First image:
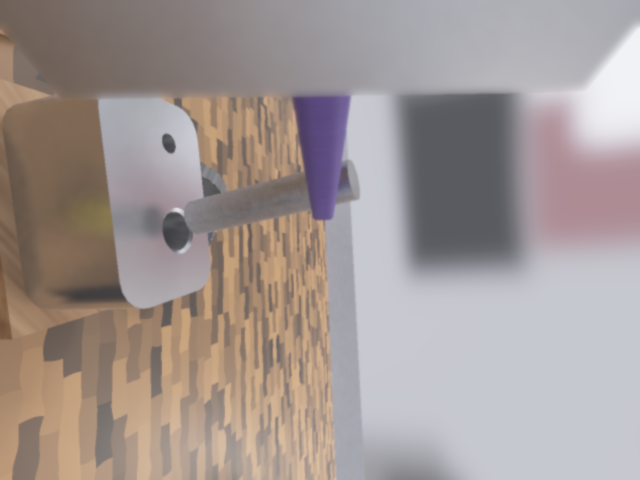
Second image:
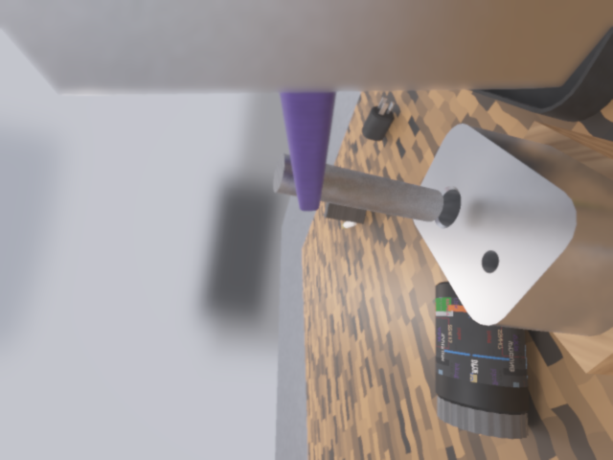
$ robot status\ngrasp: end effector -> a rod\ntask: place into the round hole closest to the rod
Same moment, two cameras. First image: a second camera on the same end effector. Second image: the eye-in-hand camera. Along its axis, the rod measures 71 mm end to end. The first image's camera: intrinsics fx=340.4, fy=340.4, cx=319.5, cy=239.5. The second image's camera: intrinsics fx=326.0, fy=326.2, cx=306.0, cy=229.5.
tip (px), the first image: [196, 217]
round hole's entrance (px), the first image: [178, 230]
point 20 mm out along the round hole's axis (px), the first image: [218, 227]
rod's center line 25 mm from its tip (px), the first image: [245, 205]
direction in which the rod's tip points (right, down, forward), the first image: [-0.92, 0.17, 0.35]
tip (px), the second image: [431, 205]
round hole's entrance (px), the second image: [446, 207]
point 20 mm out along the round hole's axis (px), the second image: [407, 199]
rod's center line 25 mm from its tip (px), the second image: [383, 195]
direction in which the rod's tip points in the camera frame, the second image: [0.93, 0.15, 0.33]
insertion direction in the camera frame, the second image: [0.97, 0.15, 0.20]
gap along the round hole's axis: 11 mm
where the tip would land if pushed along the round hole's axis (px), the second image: [452, 209]
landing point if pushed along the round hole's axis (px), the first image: [174, 219]
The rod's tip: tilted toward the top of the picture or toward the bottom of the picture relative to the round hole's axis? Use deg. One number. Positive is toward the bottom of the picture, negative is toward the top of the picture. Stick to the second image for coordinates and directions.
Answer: 1
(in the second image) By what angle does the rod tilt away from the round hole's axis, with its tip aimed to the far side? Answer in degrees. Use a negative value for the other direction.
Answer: 7
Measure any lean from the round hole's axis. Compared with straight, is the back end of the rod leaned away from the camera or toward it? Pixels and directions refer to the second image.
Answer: Toward the camera
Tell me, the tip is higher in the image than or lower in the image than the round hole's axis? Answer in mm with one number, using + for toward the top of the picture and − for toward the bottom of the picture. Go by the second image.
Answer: -1
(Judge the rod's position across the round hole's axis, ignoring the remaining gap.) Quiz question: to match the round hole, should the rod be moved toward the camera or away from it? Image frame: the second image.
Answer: Away from it
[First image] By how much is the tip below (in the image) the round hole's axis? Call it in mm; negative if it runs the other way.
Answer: -5
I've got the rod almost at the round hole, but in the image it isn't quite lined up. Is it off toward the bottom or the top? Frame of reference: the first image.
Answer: top
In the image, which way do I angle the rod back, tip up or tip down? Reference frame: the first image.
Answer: Tip up
